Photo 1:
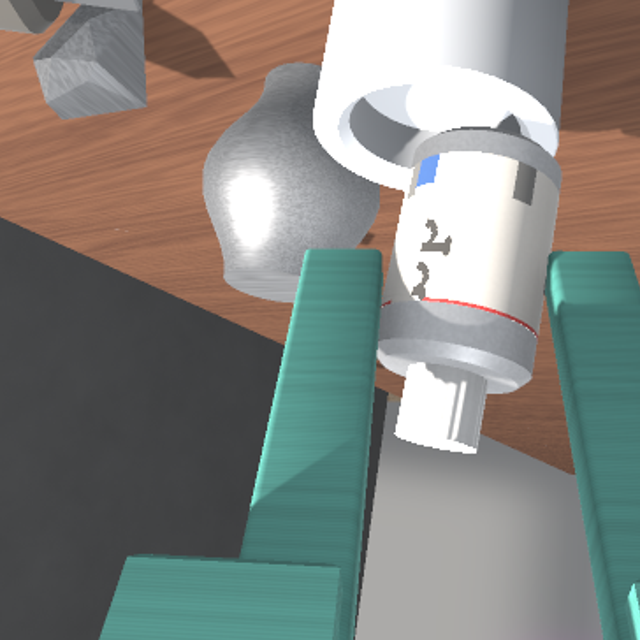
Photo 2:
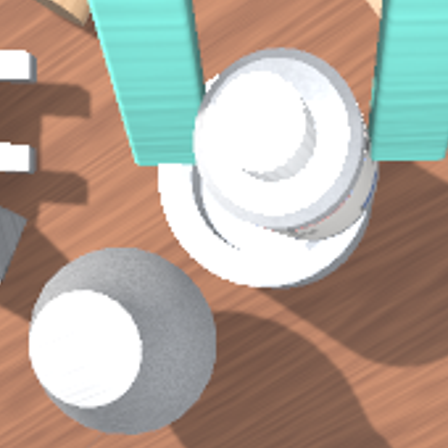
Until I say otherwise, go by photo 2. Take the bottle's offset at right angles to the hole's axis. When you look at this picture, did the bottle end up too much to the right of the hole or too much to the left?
right
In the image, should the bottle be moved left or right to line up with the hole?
Left
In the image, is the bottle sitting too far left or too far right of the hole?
Right
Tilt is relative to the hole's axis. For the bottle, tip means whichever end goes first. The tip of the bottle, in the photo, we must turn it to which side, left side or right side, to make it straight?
left
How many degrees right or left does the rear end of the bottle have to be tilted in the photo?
4° right.
